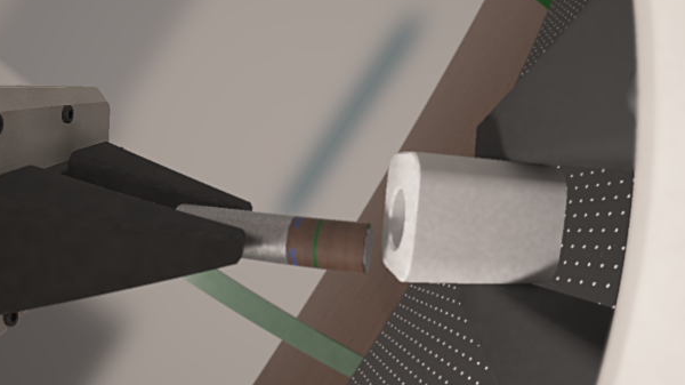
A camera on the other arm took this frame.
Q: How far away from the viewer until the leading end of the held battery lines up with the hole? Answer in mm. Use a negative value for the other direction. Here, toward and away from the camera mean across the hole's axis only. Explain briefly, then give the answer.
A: Tip at [369, 248], hole at [396, 218]
Gap along the axis ≈ 3.2 mm
Pushed straight in, it lands at [384, 249]
Its miss has a component of 9.6 px away from the viewer
Scale that way ≈ 1.24 px/mm
Offset = 9.6 / 1.24 = 7.7 mm
Answer: -7.7
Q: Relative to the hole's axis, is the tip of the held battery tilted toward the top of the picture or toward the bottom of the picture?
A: Down
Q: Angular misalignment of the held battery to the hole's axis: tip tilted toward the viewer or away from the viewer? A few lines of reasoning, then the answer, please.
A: If it were straight, the held battery would be seen about 79° from end-on
It's seen about 99° from end-on
Its tail end leans 99 - 79 = 20° away from the viewer, so its tip points toward the viewer
Answer: Toward
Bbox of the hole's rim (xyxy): [388, 188, 404, 248]
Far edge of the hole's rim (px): [389, 219]
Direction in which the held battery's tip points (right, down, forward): [0.96, 0.07, -0.27]
